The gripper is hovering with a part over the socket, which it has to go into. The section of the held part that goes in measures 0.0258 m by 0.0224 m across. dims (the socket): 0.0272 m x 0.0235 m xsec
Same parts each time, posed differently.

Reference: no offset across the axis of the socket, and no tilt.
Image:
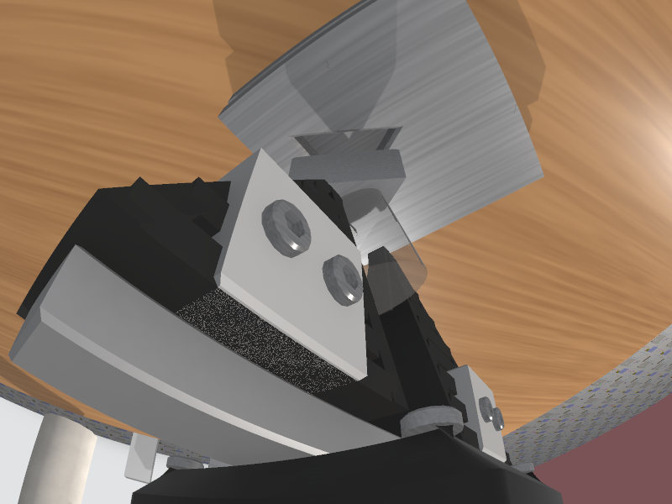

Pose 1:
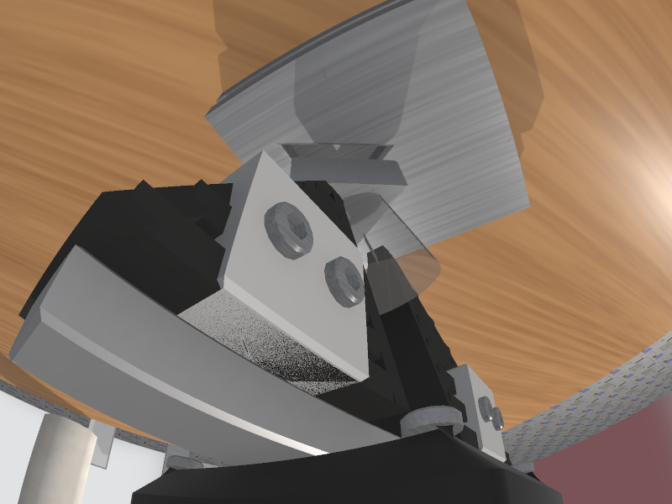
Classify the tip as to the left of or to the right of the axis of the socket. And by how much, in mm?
2.3 mm right
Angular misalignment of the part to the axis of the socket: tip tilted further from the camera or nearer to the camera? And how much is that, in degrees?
5° further
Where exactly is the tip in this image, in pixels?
x=342, y=183
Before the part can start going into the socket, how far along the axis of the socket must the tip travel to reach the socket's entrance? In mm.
4.7 mm

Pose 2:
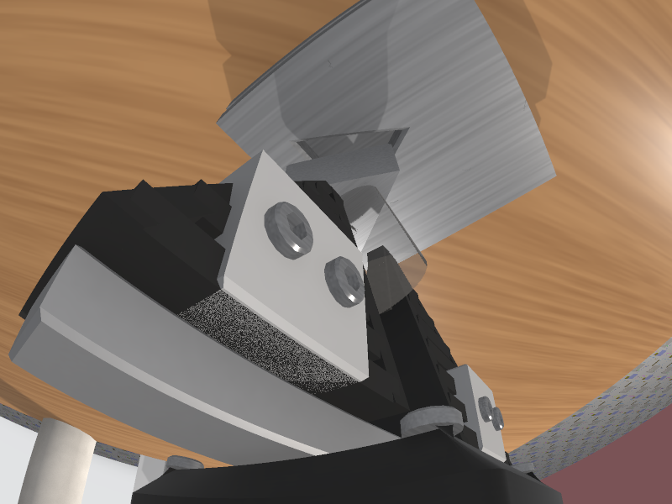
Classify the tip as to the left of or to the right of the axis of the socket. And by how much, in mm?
2.3 mm left
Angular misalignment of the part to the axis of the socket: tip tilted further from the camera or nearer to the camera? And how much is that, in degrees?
2° nearer
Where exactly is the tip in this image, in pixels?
x=344, y=177
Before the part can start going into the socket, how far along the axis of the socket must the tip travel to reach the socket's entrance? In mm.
4.1 mm

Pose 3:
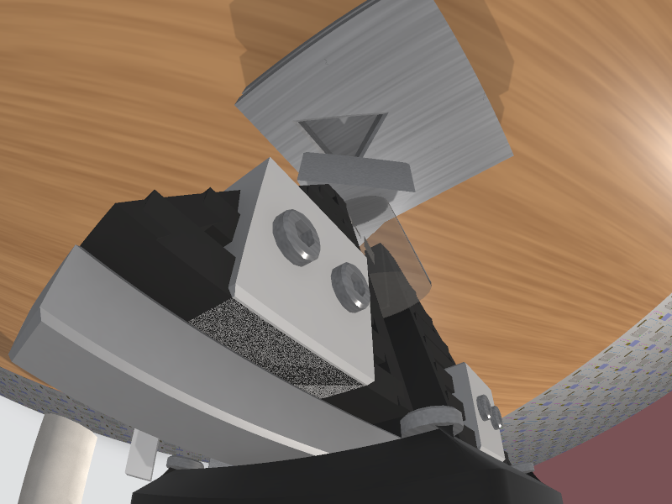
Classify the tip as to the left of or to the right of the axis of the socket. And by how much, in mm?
2.7 mm right
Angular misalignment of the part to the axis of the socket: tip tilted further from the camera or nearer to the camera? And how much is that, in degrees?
1° further
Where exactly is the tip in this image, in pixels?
x=353, y=180
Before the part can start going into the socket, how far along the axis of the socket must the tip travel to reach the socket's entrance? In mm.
29.7 mm

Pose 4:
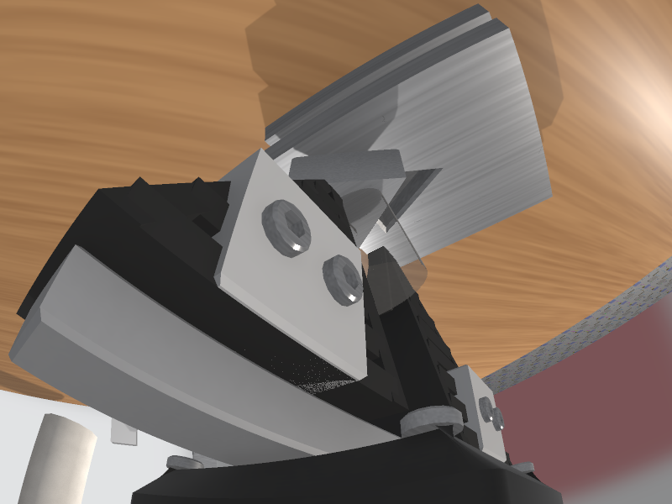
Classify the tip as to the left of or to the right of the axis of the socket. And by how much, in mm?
9.4 mm left
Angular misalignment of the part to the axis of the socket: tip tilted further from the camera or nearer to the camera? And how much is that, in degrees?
12° further
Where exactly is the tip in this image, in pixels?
x=347, y=176
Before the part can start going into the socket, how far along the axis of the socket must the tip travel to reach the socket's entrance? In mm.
3.7 mm
